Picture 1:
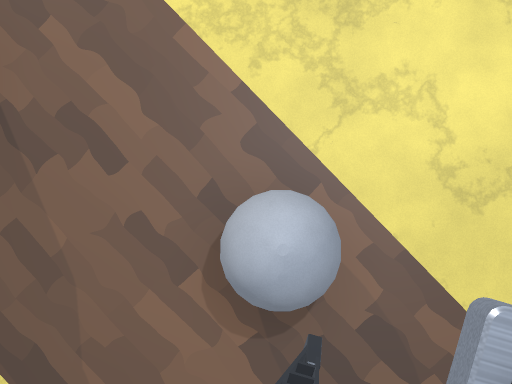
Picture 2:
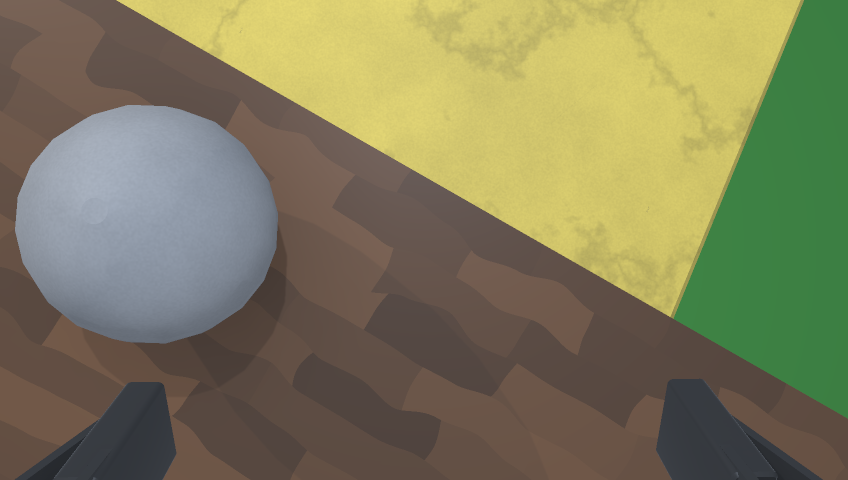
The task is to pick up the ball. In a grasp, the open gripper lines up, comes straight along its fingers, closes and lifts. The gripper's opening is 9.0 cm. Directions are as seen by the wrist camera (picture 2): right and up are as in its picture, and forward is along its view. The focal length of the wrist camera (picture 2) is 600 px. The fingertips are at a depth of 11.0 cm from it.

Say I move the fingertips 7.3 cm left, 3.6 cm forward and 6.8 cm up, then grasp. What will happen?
It slips out as the fingers close.

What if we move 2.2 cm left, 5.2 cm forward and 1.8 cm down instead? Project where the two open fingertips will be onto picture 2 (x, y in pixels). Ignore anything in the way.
(171, 428) and (505, 426)

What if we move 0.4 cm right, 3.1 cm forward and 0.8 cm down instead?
(243, 412) and (624, 410)

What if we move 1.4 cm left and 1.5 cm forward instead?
(137, 397) and (567, 394)
